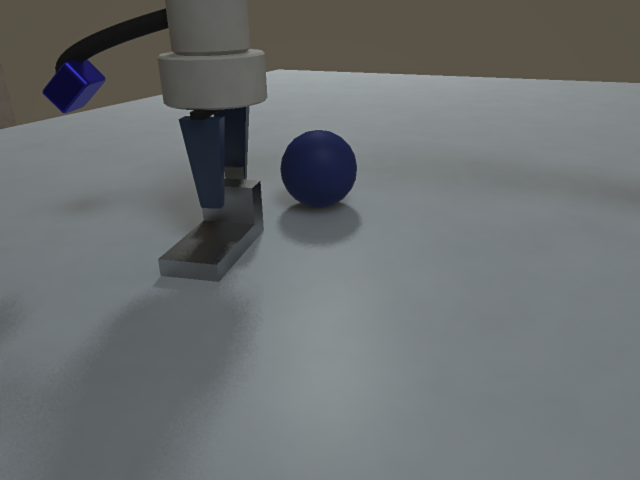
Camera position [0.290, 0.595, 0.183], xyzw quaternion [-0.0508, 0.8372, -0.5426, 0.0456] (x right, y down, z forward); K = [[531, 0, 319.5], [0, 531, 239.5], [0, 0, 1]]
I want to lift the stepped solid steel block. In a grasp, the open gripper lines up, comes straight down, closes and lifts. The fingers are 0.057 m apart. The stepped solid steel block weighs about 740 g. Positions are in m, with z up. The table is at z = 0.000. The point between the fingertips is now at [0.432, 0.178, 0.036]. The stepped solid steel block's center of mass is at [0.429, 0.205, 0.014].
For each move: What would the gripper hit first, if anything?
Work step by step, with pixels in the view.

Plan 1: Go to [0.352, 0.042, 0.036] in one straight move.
Path of the gripper's tip: [225, 193] to [335, 153]
Height above the table: 0.036 m to 0.036 m
After 0.019 m, a finger hits the stepped solid steel block at [240, 187].
Answer: The stepped solid steel block
